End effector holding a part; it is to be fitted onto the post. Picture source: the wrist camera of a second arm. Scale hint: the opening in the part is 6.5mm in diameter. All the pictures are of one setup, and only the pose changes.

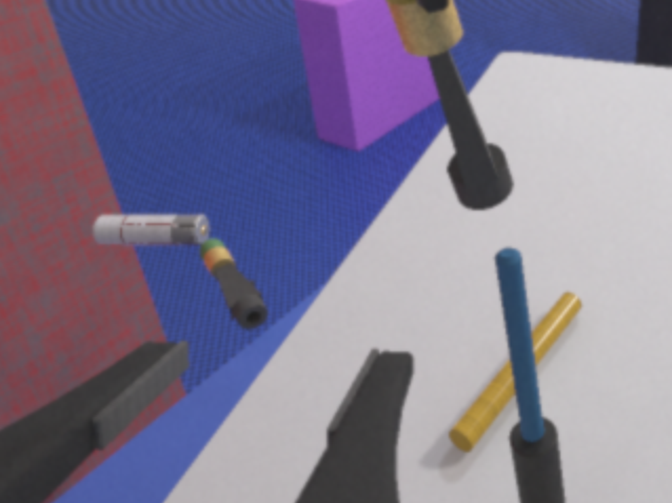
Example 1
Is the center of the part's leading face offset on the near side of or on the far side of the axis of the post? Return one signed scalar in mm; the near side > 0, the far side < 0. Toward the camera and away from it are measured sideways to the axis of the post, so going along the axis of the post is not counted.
-7
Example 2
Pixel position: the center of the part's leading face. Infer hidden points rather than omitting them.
(485, 189)
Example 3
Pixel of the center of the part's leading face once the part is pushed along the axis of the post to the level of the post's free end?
(492, 235)

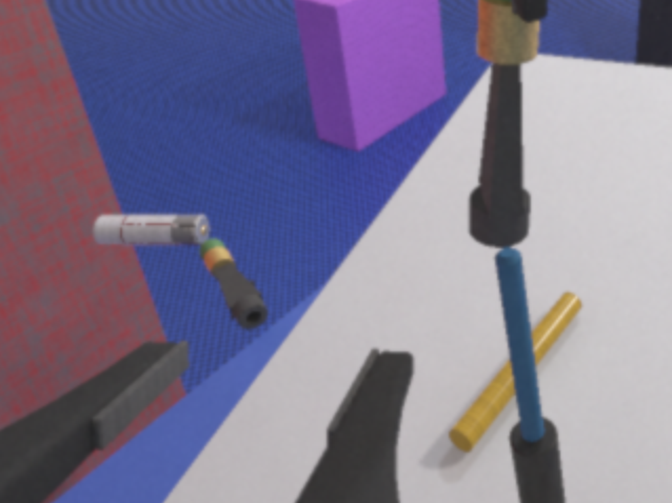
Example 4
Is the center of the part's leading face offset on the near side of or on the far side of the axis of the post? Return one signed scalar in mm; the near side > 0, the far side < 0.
3
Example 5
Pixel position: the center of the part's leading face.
(498, 230)
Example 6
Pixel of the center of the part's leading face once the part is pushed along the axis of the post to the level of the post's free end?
(503, 261)

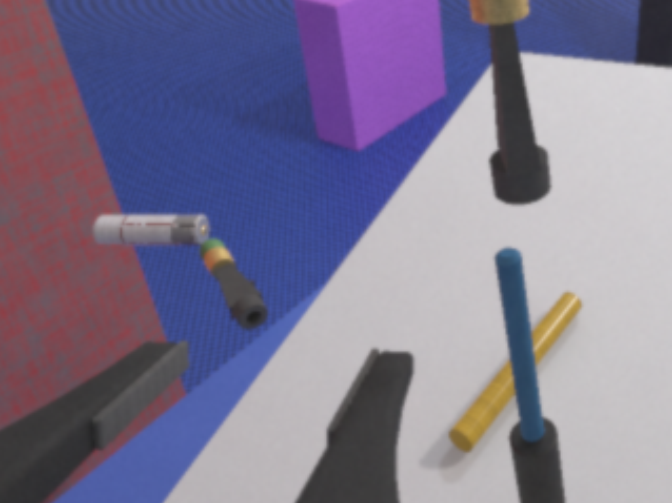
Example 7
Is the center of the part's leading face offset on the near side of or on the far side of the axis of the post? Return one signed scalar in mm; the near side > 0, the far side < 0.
-6
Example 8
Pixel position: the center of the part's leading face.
(522, 189)
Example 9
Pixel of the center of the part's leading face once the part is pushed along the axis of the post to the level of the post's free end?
(527, 231)

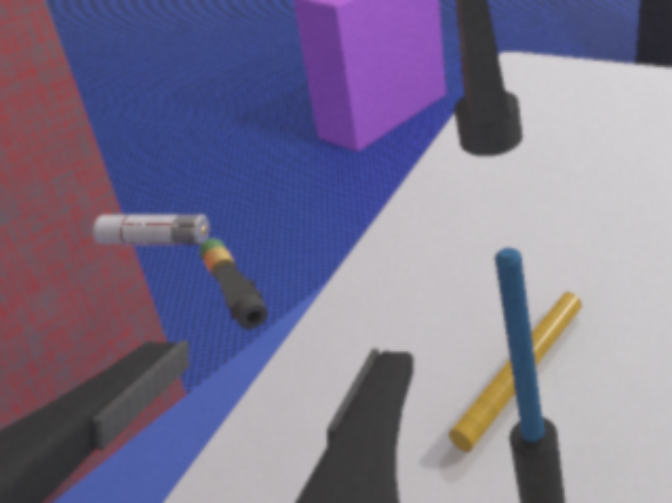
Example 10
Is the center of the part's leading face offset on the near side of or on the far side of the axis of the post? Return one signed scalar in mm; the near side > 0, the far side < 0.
0
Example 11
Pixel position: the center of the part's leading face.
(491, 140)
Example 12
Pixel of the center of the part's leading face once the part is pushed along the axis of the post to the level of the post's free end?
(507, 252)
